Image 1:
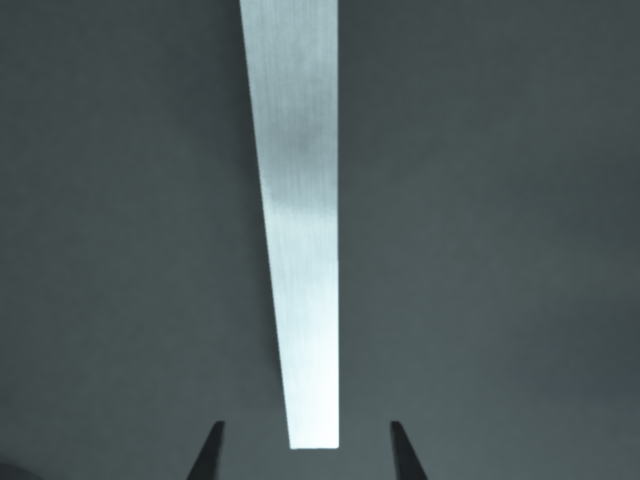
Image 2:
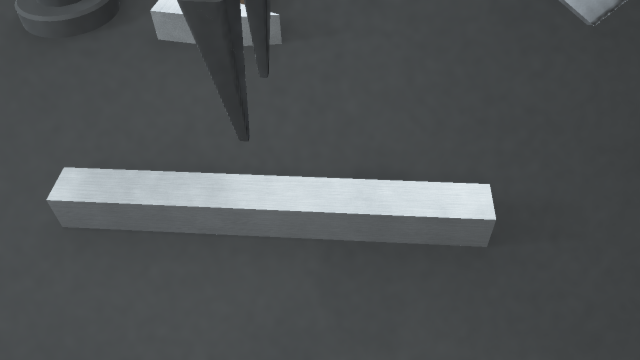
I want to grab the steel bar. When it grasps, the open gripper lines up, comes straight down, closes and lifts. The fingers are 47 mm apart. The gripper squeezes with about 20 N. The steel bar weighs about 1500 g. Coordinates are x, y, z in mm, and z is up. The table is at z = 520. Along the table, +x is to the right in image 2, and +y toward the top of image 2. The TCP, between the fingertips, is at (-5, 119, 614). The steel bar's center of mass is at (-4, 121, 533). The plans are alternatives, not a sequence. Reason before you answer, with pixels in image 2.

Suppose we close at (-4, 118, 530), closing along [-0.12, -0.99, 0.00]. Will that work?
Open fingertips: (264, 243) and (277, 184)
Their height above the table: 10 mm
Way in: clear.
The fingers overlap it by 16 mm from their tips.
Width at the pads: 27 mm
Once gripped, the pads press on it head-on.
Weight: about 1500 g
Center of mass: (270, 206), 1 mm horizontally from the middle of where it's gripped
The pads can hold that.
Answer: Yes

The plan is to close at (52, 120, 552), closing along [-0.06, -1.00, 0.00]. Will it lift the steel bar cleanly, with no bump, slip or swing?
Open fingertips: (363, 217) and (363, 157)
Their height above the table: 32 mm
Way in: clear.
Between the pads: nothing. They close 5 mm short of it.
Answer: No.

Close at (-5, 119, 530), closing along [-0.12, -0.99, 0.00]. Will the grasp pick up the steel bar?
Open fingertips: (262, 242) and (276, 183)
Their height above the table: 10 mm
Way in: clear.
The fingers overlap it by 16 mm from their tips.
Width at the pads: 27 mm
Once gripped, the pads press on it head-on.
Weight: about 1500 g
Center of mass: (270, 206), 1 mm horizontally from the middle of where it's gripped
The pads can hold that.
Answer: Yes.
